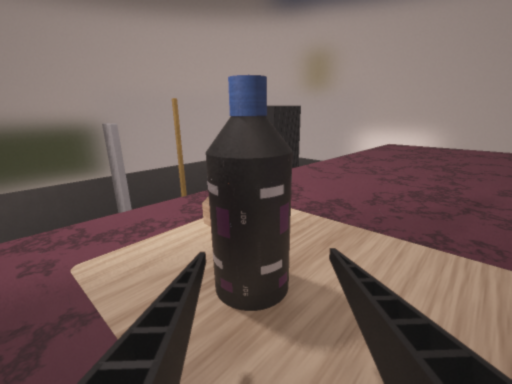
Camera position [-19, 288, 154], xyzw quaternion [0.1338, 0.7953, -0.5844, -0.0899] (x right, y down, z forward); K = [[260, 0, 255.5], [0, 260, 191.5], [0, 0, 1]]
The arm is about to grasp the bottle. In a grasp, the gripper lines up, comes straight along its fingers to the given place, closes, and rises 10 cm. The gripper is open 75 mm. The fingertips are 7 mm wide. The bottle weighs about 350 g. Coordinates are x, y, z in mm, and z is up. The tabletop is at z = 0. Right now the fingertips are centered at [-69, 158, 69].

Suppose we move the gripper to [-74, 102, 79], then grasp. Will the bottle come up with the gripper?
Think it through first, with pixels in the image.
Open fingertips: [201, 208] and [294, 206]
Their height above the table: 79 mm
Way in: clear.
The fingers overlap it by 25 mm from their tips.
Width at the pads: 63 mm
Once gripped, the pads press on it about 15° from head-on.
Weight: about 350 g
Center of mass: [250, 212]
The pads can hold that.
Answer: Yes

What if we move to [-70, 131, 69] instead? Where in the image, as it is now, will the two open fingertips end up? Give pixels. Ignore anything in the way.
[201, 236] and [307, 234]

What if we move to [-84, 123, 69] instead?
[218, 229] and [318, 226]
